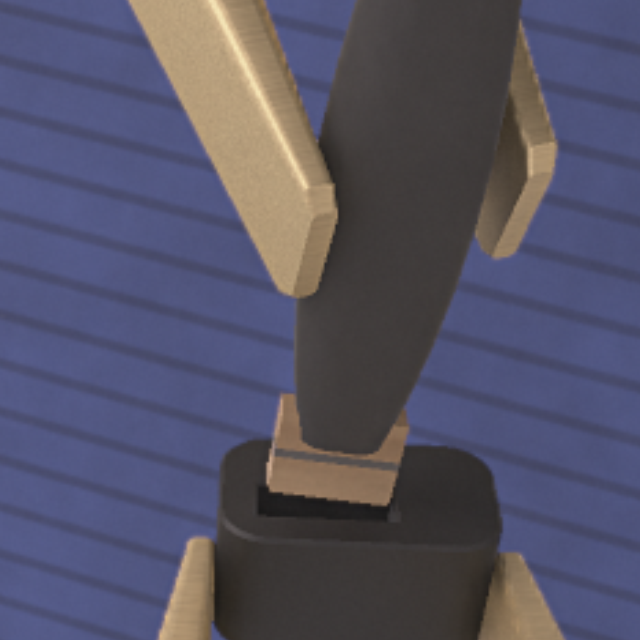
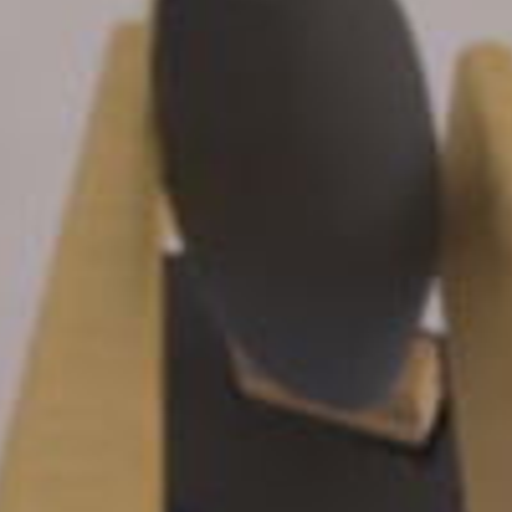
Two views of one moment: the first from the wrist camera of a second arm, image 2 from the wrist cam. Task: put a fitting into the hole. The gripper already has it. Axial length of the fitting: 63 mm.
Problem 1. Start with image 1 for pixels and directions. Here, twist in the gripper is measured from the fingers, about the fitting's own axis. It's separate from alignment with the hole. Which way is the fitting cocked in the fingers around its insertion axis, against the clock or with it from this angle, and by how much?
With the clock, 18°

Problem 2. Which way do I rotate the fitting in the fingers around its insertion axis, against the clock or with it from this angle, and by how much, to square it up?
Against the clock, 18°

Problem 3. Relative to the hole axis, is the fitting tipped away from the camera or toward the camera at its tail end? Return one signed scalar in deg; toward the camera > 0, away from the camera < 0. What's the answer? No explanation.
-4

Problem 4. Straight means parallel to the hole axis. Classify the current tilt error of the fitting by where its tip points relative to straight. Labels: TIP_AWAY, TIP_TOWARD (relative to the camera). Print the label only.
TIP_TOWARD

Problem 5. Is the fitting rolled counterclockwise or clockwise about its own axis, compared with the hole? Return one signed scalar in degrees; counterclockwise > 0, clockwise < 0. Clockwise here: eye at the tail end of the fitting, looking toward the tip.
1

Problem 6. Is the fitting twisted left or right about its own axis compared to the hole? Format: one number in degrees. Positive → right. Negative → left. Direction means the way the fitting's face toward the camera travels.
1

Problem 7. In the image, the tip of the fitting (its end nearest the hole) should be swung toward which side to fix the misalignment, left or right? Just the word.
right

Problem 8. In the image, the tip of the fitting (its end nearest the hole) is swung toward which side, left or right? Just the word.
left
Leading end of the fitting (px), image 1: (326, 488)
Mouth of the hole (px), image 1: (325, 500)
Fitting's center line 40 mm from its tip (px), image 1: (411, 121)
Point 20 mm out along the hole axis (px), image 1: (343, 339)
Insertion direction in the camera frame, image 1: [0.00, 0.75, 0.66]
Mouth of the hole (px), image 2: (342, 396)
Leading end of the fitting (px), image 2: (341, 394)
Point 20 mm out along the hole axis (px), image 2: (359, 274)
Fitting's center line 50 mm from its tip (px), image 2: (279, 53)
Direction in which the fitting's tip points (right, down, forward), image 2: [0.20, 0.45, 0.87]
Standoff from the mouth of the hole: 1 mm
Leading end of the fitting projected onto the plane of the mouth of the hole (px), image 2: (340, 401)
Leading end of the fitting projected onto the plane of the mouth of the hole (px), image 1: (325, 498)
